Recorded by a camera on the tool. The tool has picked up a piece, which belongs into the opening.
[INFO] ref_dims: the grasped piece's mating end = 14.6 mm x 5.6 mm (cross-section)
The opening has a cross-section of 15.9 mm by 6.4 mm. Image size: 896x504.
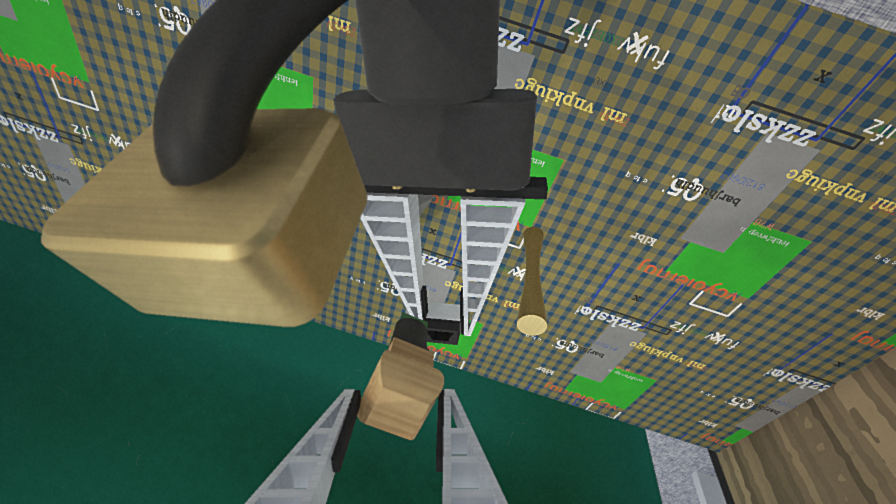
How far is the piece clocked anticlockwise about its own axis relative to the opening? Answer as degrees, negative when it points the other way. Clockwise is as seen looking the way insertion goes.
-25

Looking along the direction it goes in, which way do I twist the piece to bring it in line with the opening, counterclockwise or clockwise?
Twist it 25° counterclockwise.

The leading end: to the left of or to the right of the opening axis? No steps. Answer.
Left

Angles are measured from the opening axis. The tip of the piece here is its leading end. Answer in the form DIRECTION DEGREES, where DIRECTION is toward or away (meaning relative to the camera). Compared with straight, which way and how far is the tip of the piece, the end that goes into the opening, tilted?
away 10

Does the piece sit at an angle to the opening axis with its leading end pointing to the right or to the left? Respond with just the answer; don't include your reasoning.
Left

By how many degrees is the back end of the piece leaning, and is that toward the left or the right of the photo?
7°, toward the right.

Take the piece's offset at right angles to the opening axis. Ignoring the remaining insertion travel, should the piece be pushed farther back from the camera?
Yes.

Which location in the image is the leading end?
(413, 320)

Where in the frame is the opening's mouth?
(439, 336)

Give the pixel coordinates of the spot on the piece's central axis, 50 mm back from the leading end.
(402, 384)

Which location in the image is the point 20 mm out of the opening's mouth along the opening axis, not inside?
(432, 360)

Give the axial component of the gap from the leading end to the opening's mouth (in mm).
11.4 mm

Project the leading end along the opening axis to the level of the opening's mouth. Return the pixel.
(418, 308)

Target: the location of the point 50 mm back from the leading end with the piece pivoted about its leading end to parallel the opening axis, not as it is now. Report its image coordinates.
(382, 394)
